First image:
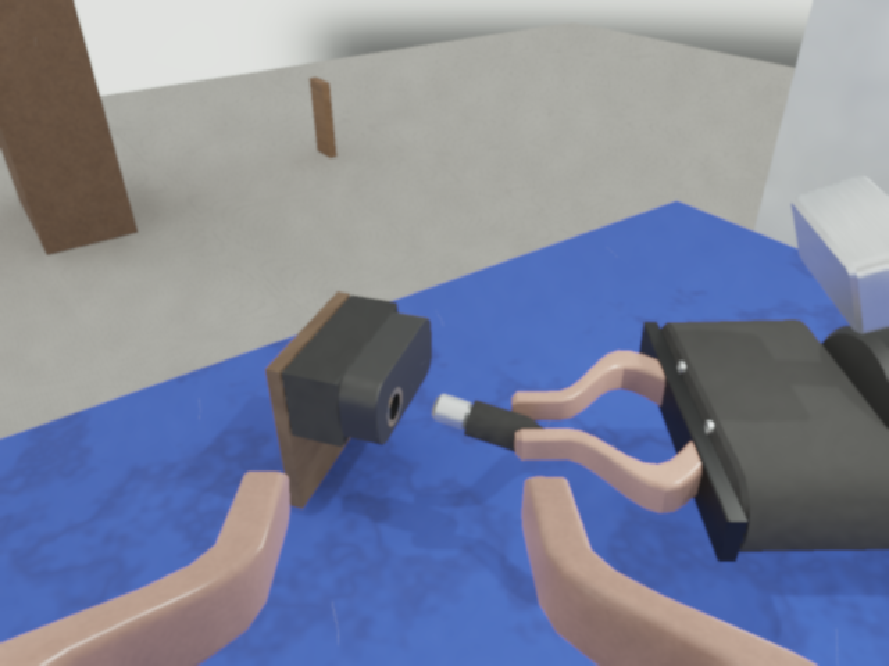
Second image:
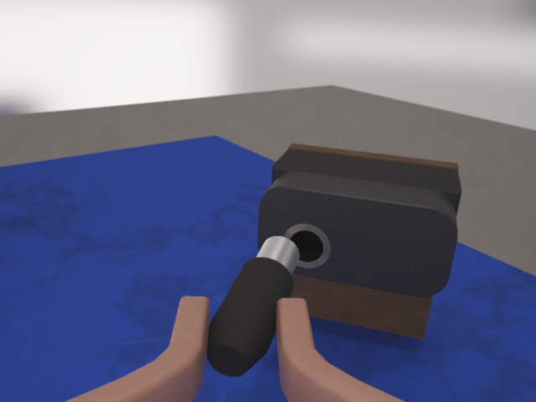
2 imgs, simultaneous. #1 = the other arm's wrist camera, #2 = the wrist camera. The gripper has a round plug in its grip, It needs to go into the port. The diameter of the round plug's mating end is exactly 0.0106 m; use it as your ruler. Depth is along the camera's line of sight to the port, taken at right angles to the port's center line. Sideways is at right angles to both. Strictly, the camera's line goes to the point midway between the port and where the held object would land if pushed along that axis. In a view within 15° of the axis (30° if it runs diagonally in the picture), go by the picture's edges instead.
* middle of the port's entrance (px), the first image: (394, 406)
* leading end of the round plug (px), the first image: (435, 405)
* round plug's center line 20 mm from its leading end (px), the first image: (485, 422)
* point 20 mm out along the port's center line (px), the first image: (442, 417)
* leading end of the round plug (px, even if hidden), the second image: (282, 249)
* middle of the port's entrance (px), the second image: (306, 246)
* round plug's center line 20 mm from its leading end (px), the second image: (259, 294)
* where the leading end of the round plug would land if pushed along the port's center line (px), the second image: (297, 222)
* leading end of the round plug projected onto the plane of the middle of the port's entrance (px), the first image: (390, 396)

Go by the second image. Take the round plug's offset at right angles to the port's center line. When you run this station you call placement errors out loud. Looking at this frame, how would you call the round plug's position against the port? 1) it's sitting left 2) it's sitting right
1

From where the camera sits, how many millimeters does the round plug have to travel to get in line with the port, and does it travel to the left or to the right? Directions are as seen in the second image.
5.8 mm, to the right

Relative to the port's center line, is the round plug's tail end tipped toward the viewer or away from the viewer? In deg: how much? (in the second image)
7.2° away

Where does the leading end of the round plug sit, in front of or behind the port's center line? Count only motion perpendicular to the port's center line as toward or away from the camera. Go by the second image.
in front

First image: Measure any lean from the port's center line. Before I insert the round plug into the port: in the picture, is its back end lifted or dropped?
Dropped

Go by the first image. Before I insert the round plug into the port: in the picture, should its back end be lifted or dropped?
Lifted

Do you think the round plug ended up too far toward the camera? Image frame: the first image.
Yes

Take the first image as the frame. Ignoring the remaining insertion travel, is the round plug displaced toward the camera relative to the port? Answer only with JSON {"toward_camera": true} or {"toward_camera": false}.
{"toward_camera": true}
